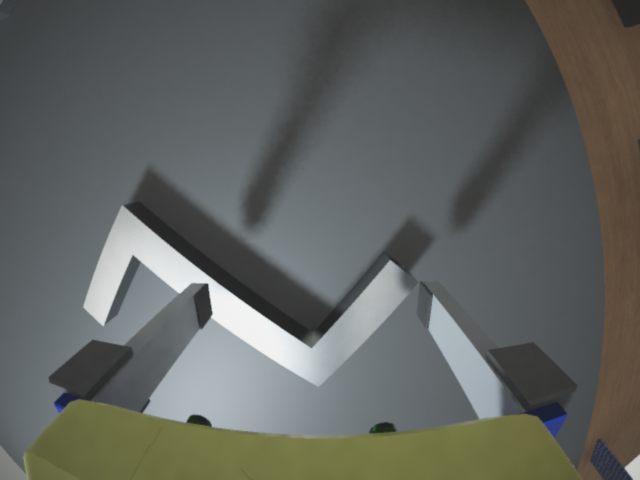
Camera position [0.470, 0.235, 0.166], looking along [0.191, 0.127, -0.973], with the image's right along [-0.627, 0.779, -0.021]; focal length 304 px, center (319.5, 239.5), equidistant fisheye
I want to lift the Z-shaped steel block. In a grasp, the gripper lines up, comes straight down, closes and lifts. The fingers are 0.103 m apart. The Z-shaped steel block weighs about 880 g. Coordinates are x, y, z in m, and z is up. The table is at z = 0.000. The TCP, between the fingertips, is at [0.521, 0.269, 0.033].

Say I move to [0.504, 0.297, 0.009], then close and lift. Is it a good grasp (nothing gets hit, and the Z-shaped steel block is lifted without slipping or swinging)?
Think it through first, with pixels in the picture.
Open fingertips: [281, 290] and [457, 286]
Their height above the table: 0.009 m
Way in: clear.
The fingers overlap it by 0.010 m from their tips.
Width at the pads: 0.038 m
Once gripped, the pads press on it about 15° from head-on.
Weight: about 880 g
Center of mass: [222, 296], 0.090 m horizontally from the middle of where it's gripped
That's more twist than the pads can resist.
Answer: No

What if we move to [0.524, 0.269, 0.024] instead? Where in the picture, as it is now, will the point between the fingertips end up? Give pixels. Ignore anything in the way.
[310, 297]

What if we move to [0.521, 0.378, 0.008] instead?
[441, 373]

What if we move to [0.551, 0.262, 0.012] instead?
[271, 314]

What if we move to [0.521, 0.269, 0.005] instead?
[315, 280]

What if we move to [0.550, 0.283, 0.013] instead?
[302, 334]

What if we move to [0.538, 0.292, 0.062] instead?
[327, 385]
